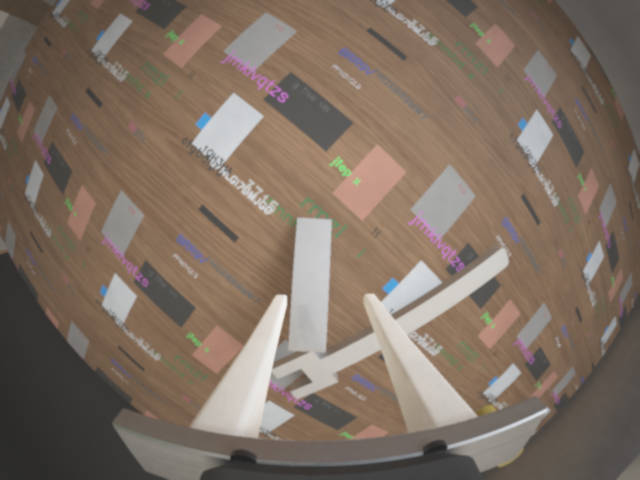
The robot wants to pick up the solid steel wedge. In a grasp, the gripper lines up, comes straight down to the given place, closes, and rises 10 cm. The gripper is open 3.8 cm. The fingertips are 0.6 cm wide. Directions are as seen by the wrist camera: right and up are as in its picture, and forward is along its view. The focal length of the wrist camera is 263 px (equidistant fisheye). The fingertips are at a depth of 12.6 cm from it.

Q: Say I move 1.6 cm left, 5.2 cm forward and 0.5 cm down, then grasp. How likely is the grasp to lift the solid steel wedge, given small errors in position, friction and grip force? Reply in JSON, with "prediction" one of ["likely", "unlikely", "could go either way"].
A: {"prediction": "could go either way"}
